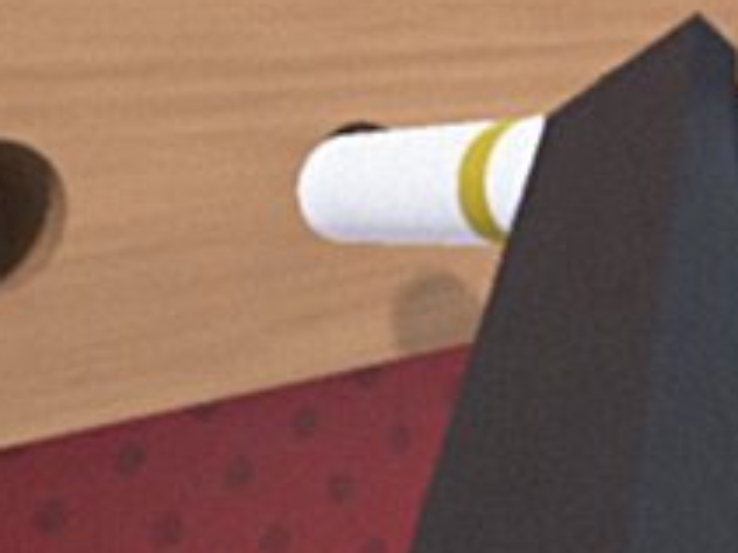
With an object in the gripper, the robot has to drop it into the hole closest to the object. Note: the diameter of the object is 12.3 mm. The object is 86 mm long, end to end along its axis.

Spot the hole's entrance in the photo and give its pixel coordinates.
(361, 169)
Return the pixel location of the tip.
(347, 188)
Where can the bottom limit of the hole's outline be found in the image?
(363, 218)
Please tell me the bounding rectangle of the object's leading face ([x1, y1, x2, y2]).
[299, 136, 393, 241]
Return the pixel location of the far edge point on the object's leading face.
(393, 182)
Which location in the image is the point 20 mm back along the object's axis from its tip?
(427, 185)
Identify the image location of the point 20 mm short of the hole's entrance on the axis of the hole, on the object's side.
(430, 160)
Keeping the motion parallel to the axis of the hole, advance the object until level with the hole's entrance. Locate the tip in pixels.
(291, 194)
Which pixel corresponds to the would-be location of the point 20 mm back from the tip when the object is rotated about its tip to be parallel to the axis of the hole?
(424, 179)
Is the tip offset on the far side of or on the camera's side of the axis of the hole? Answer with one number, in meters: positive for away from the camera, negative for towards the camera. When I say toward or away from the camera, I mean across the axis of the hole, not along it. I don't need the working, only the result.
-0.010
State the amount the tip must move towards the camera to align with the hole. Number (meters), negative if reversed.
-0.010
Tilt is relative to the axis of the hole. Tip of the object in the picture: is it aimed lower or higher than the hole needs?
higher
